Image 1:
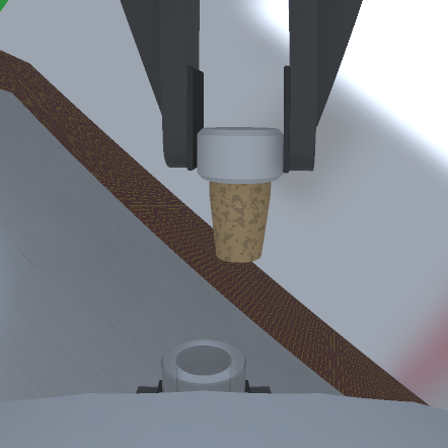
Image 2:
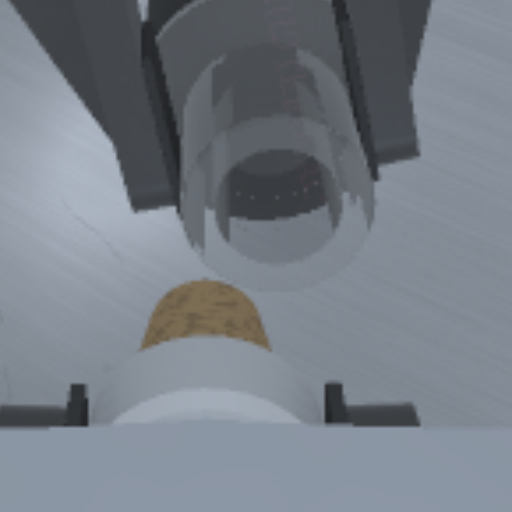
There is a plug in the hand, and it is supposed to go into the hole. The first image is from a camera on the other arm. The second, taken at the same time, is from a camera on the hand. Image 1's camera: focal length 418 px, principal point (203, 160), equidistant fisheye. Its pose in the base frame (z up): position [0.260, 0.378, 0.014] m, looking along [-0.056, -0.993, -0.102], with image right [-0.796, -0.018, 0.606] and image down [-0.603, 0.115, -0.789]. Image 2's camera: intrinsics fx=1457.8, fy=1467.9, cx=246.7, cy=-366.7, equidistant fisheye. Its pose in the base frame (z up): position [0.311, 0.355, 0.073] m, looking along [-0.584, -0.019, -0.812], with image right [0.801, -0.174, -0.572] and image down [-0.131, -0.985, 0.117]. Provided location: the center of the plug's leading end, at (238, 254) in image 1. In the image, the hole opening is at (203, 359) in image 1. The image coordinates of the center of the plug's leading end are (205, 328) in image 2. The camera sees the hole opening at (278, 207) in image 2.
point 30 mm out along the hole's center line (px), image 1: (203, 231)
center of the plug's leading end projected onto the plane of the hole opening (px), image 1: (235, 363)
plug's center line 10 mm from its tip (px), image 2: (206, 390)
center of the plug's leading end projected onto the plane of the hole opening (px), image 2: (204, 204)
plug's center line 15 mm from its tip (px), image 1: (240, 179)
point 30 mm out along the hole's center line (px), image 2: (298, 356)
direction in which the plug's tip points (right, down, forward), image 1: [0.00, 0.99, 0.12]
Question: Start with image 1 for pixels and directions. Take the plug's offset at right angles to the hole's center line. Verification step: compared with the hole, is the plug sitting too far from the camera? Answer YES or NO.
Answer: NO
